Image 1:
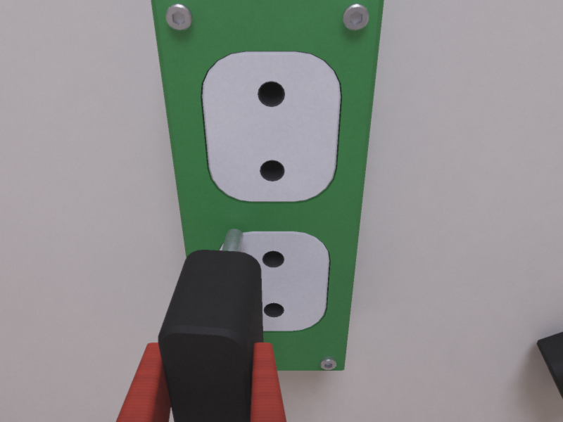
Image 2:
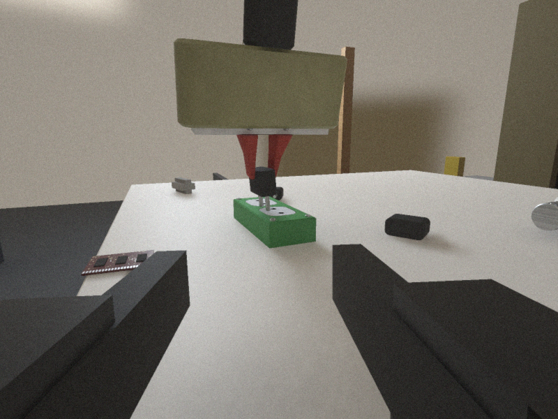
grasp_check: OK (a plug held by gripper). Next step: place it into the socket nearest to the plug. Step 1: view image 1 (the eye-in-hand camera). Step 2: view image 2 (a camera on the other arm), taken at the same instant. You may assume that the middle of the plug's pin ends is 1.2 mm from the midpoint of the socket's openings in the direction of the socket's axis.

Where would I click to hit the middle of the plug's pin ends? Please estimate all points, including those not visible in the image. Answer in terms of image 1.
(237, 262)

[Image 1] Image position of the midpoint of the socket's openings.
(273, 285)

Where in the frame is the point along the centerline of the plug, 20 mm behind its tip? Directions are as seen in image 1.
(223, 319)

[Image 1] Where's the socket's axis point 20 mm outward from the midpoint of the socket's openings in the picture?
(272, 342)

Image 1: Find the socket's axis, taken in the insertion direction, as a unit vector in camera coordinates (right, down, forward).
[0.00, -0.58, 0.81]

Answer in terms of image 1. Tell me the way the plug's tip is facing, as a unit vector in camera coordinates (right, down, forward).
[0.08, -0.58, 0.81]

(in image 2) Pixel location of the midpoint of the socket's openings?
(277, 210)

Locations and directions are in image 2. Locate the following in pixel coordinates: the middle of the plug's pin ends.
(264, 208)

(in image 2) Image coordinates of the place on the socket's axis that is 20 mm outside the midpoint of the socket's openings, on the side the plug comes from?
(277, 190)

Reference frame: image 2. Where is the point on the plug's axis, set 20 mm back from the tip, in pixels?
(262, 188)

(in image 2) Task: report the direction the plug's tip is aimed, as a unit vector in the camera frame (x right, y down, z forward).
[0.08, 0.96, 0.26]

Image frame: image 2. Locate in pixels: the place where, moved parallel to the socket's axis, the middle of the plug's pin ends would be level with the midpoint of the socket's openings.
(264, 209)

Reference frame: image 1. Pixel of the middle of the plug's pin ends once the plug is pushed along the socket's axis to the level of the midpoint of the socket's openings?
(237, 259)

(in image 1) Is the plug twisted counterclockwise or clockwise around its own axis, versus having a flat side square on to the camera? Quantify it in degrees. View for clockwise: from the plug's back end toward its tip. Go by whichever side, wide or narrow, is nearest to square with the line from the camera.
13° counterclockwise

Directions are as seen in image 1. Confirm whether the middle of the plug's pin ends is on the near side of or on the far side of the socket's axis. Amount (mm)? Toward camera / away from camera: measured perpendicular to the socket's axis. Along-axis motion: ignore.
8.6 mm to the near side

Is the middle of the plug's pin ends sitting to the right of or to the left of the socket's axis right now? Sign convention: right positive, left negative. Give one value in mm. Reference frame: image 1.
-10.1

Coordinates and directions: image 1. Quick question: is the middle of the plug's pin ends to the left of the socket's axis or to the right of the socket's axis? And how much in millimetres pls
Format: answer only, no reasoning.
10.1 mm left

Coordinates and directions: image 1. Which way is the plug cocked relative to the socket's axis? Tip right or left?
right

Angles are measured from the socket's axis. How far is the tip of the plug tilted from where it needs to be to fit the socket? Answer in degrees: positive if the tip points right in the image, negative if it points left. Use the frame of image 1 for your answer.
+5°
